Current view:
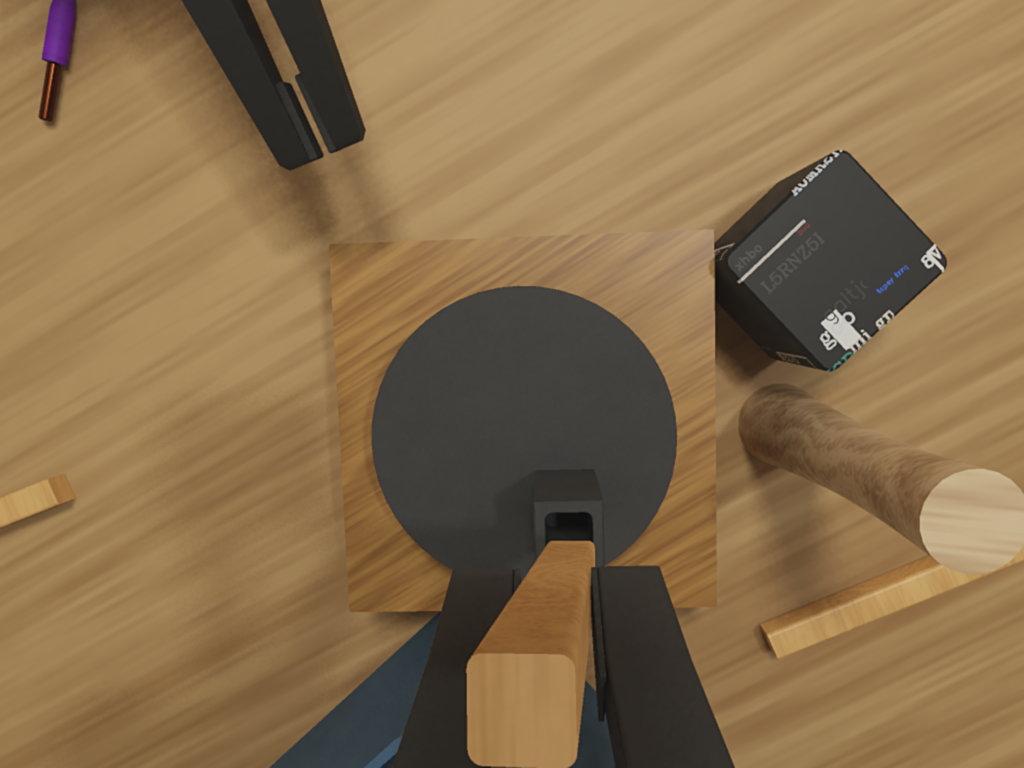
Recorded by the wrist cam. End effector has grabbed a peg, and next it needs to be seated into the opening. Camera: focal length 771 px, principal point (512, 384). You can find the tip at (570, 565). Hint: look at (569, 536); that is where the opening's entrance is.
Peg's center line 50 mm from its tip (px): (551, 622)
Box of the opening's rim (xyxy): [544, 512, 593, 559]
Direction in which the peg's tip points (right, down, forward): [0.13, 0.09, 0.99]
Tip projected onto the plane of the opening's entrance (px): (569, 544)
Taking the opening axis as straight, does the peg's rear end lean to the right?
No
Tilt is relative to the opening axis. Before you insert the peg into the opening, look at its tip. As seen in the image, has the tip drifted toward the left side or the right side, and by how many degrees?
The right side, 4 degrees
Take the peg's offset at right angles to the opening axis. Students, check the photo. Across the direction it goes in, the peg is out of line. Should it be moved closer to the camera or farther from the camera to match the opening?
Closer
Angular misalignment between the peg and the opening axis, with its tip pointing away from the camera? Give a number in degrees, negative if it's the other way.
+11
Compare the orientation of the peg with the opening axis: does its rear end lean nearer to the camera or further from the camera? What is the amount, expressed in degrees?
Nearer, 11°
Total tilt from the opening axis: 12°
